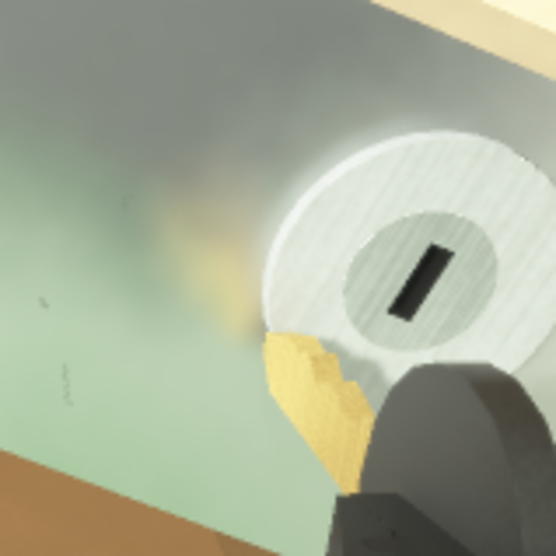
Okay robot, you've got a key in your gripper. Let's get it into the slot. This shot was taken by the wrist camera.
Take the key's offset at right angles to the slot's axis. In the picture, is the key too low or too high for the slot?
It's too low in the picture.
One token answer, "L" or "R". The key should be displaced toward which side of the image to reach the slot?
R
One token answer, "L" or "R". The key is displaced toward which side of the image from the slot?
L
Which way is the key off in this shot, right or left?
It's off to the left.
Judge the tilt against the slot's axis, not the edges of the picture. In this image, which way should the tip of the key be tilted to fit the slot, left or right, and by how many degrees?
Right, 1.7 degrees
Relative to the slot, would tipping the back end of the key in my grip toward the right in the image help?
No
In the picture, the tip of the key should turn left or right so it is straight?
right
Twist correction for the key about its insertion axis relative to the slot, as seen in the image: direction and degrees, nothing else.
clockwise 22.6°
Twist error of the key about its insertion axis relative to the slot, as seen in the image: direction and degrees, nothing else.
counterclockwise 22.6°
